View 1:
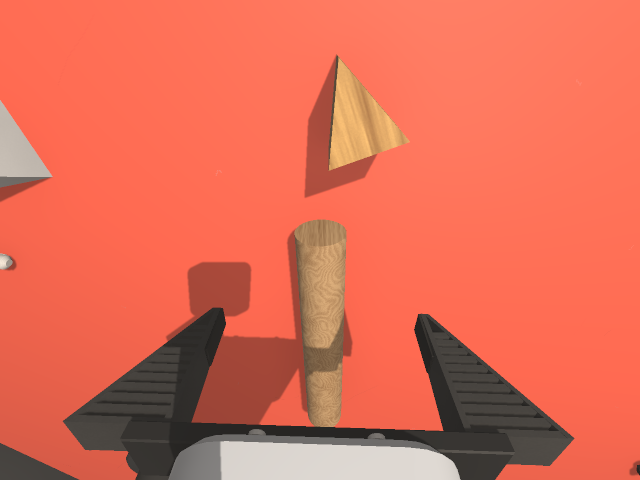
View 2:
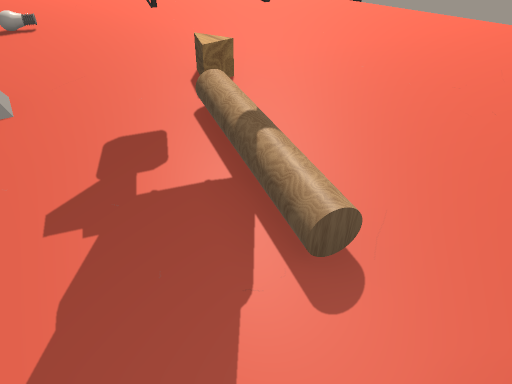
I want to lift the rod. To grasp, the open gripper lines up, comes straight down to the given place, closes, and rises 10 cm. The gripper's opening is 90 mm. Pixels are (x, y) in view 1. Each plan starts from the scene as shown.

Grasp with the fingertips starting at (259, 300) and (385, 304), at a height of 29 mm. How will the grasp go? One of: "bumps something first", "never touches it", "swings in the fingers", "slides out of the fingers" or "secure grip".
slides out of the fingers

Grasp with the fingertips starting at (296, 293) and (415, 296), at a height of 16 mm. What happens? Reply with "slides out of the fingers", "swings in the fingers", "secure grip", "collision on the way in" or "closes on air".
secure grip

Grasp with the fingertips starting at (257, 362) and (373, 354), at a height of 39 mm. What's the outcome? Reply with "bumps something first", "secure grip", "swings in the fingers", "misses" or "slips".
misses

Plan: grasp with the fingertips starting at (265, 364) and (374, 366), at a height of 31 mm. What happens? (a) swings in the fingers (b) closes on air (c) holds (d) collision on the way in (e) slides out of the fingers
e

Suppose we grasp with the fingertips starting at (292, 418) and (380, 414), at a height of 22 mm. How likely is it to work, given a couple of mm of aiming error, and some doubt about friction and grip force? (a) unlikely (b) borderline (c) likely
b
